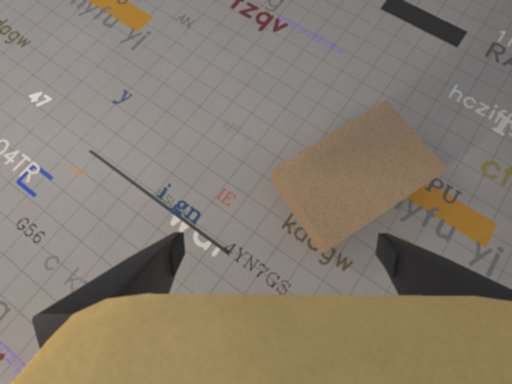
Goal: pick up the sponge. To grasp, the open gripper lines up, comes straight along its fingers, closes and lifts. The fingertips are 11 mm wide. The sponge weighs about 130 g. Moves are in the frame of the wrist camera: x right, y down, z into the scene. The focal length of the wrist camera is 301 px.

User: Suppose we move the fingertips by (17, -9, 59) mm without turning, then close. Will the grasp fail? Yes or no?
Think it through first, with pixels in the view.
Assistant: Open fingertips: (230, 214) and (365, 214)
Their height above the table: 18 mm
Way in: a finger hits the sponge at (372, 220).
Answer: Yes

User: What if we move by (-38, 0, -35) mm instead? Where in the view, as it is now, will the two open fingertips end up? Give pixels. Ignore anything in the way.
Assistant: (54, 259) and (309, 261)

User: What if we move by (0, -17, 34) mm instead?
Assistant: (198, 203) and (353, 204)

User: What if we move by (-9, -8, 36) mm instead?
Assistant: (184, 219) and (336, 220)

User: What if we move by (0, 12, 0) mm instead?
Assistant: (184, 267) and (376, 268)

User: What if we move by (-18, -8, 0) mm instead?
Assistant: (146, 225) and (338, 226)

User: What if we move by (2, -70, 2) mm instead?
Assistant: (189, 96) and (378, 96)
